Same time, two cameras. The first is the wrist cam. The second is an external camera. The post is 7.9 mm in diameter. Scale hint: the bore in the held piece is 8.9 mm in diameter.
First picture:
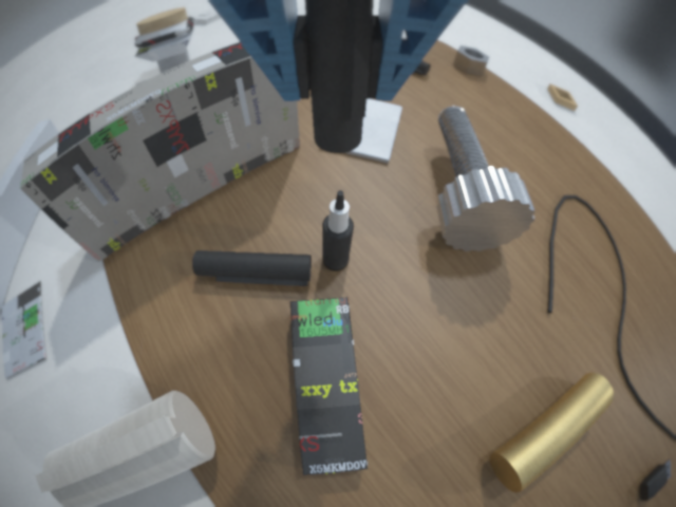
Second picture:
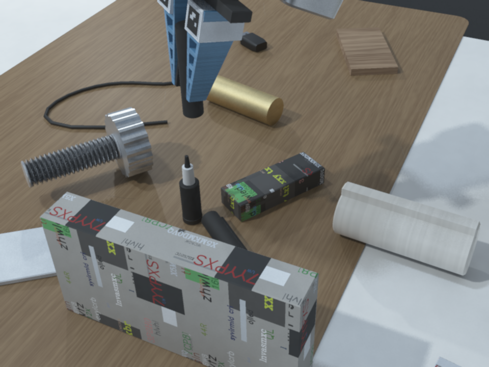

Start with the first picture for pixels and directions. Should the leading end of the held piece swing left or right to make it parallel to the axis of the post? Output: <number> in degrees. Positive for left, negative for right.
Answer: +2
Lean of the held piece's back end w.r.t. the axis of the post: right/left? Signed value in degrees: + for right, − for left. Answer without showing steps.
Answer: -2
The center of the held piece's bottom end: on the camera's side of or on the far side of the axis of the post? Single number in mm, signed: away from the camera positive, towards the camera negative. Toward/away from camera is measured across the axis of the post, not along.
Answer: -6.4
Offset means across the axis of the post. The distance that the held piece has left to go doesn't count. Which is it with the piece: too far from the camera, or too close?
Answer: Too close to the camera, 6.4 mm.
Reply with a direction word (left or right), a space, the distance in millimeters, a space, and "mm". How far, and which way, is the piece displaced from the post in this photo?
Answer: left 1.8 mm
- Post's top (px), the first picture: (340, 192)
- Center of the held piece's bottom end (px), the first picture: (338, 138)
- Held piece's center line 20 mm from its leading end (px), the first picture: (338, 71)
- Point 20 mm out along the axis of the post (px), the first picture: (343, 151)
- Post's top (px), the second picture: (186, 156)
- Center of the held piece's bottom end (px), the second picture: (193, 112)
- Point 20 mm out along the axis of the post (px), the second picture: (183, 129)
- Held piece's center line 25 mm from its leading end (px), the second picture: (190, 76)
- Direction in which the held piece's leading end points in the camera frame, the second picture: [0.01, 0.76, 0.65]
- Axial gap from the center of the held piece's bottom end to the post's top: 31.0 mm
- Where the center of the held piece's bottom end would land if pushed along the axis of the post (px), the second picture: (197, 154)
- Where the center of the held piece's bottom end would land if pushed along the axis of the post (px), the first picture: (334, 207)
